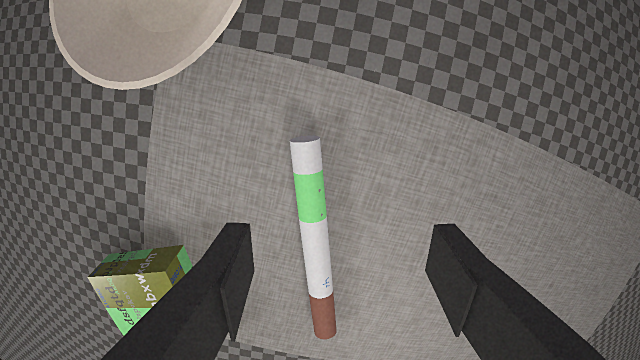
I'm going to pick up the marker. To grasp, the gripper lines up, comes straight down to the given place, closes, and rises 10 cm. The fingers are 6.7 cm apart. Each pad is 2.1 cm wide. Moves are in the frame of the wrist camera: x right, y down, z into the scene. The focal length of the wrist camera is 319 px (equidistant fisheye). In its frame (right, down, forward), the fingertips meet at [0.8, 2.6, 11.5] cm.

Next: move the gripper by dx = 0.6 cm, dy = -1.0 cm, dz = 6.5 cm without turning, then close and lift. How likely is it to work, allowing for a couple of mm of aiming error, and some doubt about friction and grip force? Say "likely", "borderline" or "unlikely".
borderline

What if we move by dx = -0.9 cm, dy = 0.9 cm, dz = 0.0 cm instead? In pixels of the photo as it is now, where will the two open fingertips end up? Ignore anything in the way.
[229, 268] and [405, 270]

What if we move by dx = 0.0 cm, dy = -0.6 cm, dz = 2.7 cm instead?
[264, 223] and [410, 224]
